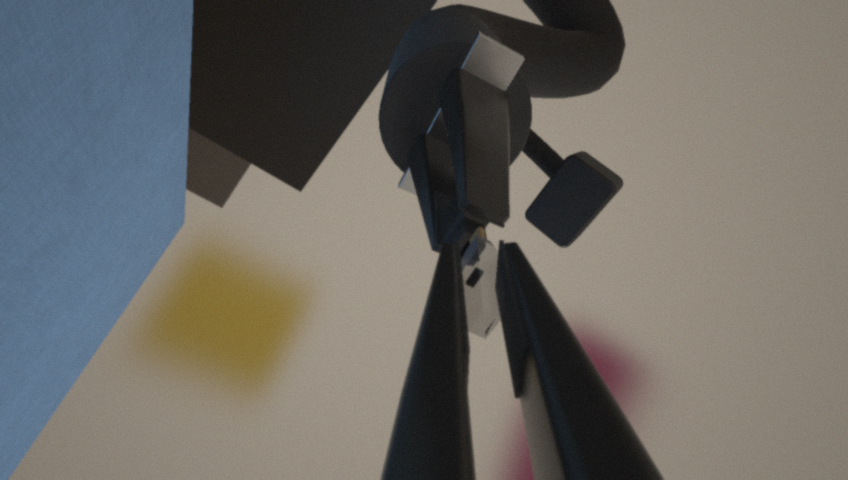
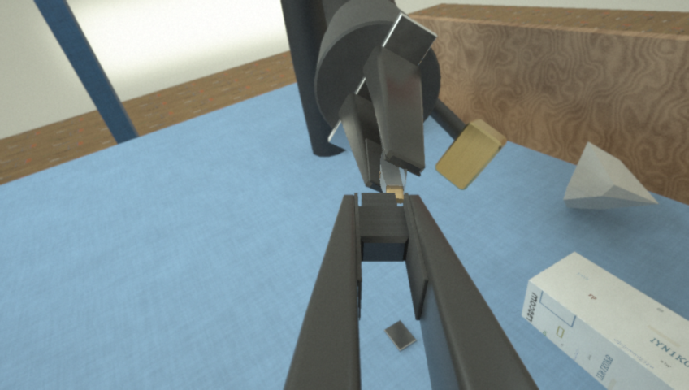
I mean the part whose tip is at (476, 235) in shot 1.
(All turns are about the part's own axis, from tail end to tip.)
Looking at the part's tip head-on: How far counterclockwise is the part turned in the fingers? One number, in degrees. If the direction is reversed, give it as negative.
29
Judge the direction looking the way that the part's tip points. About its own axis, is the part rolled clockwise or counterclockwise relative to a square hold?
clockwise
